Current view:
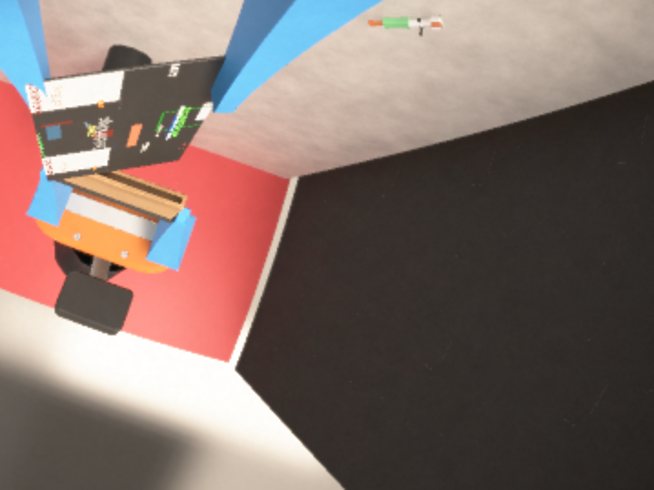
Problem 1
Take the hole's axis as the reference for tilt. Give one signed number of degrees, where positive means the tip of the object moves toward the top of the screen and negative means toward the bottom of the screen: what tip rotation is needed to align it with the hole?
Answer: 4
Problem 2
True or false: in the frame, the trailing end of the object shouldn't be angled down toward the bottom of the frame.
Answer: False
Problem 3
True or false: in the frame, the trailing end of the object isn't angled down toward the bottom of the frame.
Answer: True
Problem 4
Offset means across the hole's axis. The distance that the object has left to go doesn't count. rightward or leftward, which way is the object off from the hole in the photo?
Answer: leftward
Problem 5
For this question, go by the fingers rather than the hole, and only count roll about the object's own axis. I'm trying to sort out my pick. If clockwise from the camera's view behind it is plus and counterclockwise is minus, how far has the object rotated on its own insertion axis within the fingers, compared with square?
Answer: -10°
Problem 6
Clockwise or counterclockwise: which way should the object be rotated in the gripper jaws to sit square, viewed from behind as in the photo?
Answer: Clockwise
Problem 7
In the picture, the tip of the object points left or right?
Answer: left
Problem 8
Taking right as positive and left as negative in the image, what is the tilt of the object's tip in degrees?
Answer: -3°
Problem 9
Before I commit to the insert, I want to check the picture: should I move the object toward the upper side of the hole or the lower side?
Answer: Move it toward the lower side in the picture.
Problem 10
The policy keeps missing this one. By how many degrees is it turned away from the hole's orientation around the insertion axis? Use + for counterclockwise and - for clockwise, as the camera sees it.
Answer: 30°
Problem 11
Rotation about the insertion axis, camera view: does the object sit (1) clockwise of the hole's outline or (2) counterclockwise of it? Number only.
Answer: 2
